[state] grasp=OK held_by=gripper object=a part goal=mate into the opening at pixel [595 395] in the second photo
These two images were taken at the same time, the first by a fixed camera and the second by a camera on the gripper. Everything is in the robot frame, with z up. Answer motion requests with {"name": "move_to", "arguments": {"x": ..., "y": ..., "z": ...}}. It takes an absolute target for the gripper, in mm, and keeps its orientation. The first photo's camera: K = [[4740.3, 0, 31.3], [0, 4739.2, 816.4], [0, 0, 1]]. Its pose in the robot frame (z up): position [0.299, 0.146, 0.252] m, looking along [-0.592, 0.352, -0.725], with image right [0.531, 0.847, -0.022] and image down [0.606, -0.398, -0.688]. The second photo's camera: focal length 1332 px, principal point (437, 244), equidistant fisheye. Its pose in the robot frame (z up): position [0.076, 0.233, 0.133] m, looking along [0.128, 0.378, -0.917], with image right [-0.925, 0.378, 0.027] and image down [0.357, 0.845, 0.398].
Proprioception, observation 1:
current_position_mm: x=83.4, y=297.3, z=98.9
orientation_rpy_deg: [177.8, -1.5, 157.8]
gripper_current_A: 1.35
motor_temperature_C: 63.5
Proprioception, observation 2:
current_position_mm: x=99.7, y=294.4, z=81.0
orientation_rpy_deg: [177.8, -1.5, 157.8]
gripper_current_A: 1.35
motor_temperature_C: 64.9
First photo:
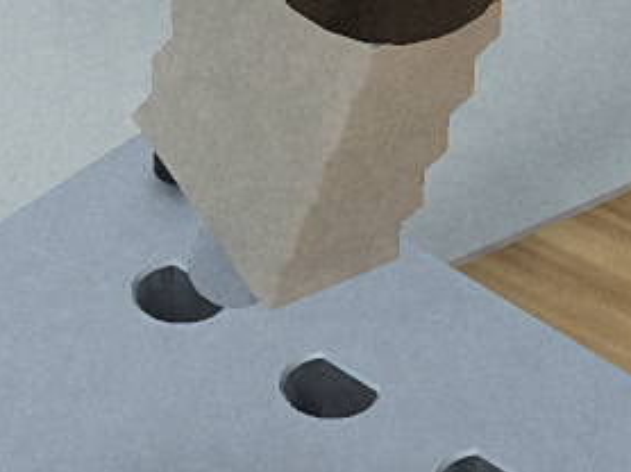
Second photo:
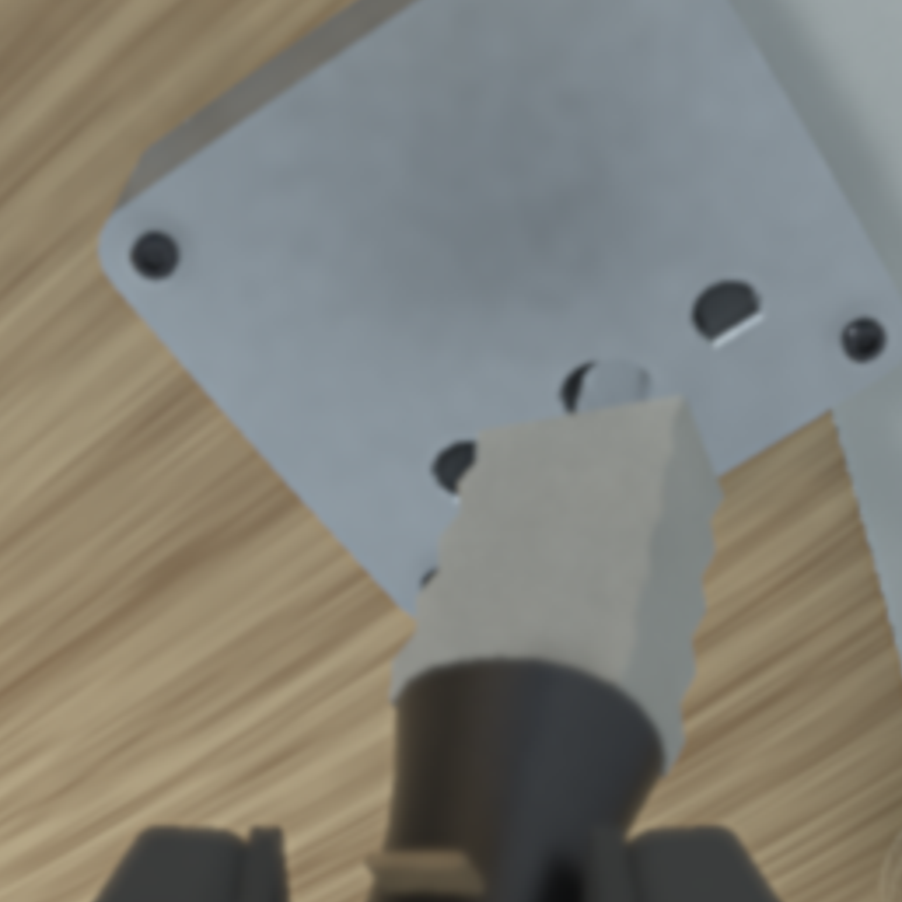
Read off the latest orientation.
[177.8, -1.5, 157.8]

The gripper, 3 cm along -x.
{"name": "move_to", "arguments": {"x": 69.7, "y": 294.4, "z": 81.0}}

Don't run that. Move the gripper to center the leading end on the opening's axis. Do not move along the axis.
{"name": "move_to", "arguments": {"x": 102.8, "y": 301.4, "z": 81.0}}

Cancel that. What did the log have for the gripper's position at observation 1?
x=83.4, y=297.3, z=98.9
